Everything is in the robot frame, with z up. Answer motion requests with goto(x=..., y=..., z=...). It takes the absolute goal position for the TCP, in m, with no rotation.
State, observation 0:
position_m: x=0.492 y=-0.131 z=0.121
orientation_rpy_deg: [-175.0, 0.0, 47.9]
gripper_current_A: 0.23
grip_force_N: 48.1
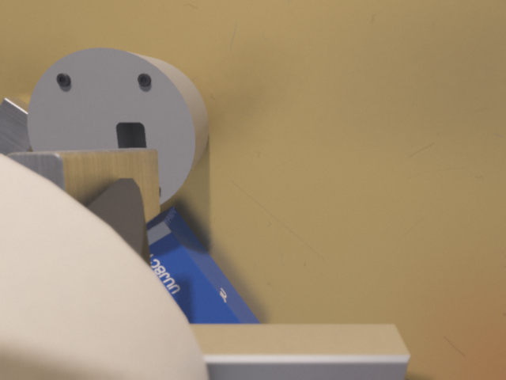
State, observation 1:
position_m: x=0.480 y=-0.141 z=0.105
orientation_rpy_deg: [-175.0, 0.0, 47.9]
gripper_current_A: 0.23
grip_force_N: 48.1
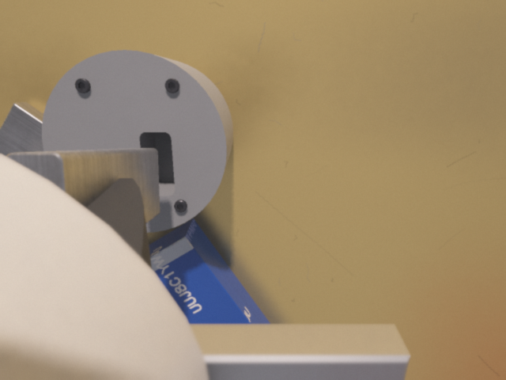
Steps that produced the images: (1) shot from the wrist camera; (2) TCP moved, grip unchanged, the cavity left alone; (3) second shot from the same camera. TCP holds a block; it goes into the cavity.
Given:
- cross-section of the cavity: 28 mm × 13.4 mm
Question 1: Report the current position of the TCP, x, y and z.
x=0.480 y=-0.141 z=0.105
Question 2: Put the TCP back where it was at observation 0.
goto(x=0.492, y=-0.131, z=0.121)
